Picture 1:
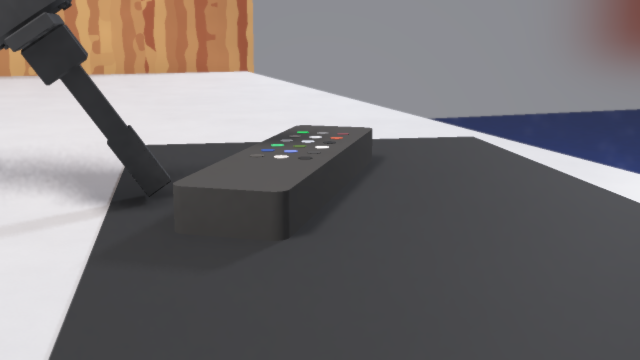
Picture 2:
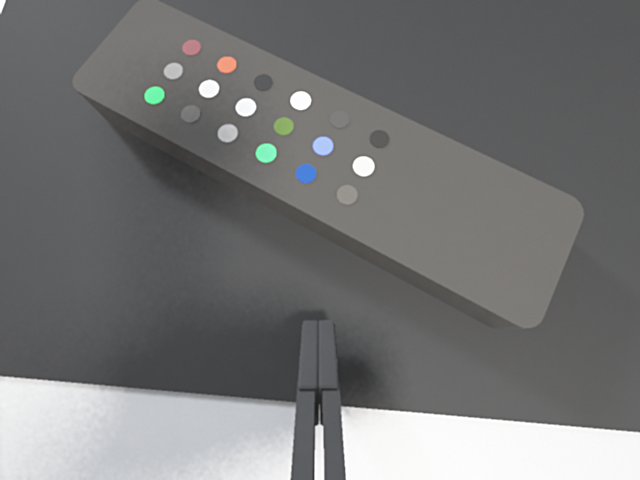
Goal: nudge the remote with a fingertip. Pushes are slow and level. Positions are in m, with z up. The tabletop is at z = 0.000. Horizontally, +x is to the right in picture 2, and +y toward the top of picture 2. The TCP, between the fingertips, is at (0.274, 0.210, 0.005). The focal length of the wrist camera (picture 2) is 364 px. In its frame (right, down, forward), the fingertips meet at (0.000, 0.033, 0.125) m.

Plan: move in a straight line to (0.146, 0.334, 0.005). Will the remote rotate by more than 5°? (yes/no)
no

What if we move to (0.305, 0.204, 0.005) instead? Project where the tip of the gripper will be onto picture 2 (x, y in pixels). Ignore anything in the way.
(411, 352)
